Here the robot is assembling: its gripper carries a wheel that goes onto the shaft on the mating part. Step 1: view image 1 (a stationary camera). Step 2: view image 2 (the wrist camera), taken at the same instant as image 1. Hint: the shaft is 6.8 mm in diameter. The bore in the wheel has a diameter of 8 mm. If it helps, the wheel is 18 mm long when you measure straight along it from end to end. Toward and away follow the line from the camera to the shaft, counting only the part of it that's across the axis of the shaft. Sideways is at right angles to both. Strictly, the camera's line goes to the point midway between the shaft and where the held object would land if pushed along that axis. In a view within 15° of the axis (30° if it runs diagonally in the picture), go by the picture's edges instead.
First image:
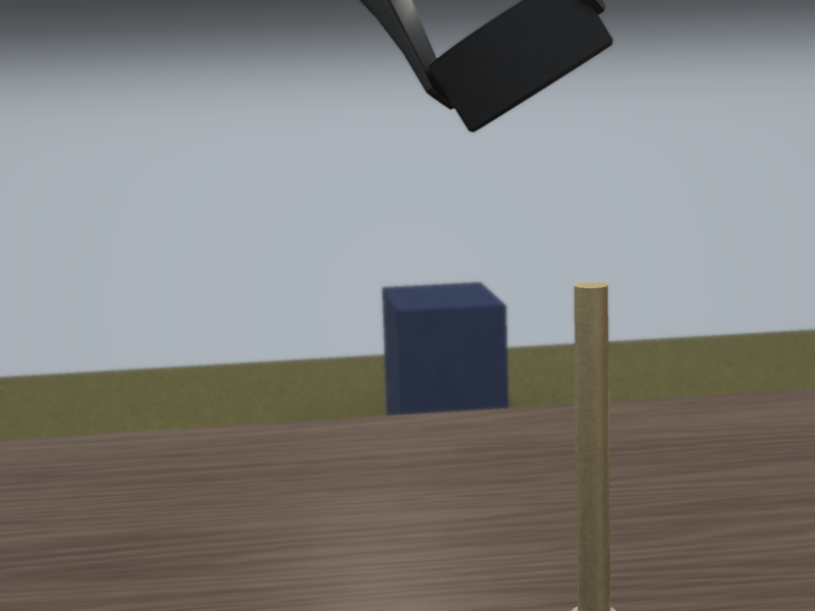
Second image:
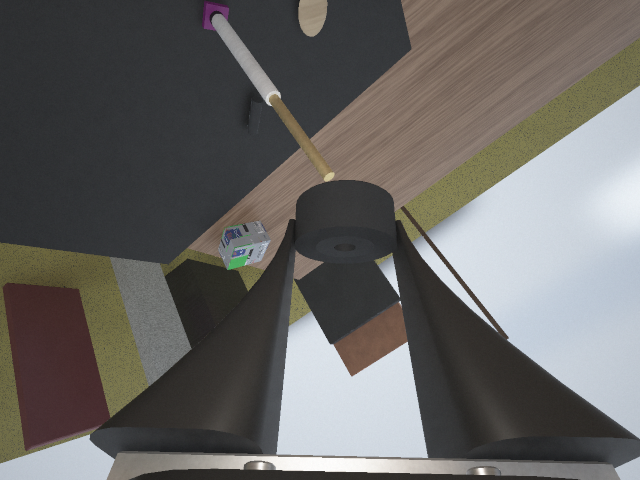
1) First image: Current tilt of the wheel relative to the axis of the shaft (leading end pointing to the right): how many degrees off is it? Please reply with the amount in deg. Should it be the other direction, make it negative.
31
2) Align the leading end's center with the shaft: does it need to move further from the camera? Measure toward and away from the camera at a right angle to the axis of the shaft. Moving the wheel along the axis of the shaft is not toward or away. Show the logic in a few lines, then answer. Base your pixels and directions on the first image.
The first image: leading end at (542, 89), shaft at (591, 285)
The second image: leading end at (344, 205), shaft at (329, 176)
Let g be the gap along the axis, d the offset away from the first image's camera, and s the offset to the right in the first image
s ≈ -9.6 mm
In the first image it looks 43.4 mm out along the axis: 0.99 g + 0.17 d = 43.4
In the second image it looks 12.2 mm out along the axis: 0.86 g - 0.5 d + 0.1 s = 12.2
Solving: g = 37.3 mm, d = 37.9 mm
=> No
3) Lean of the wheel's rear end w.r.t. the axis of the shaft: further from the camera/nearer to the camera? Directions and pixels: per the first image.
Further
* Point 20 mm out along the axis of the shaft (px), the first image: (590, 184)
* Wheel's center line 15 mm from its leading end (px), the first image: (506, 31)
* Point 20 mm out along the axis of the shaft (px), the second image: (348, 204)
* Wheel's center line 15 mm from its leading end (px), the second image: (344, 241)
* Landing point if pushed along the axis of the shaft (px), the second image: (299, 140)
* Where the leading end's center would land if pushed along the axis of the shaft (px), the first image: (544, 257)
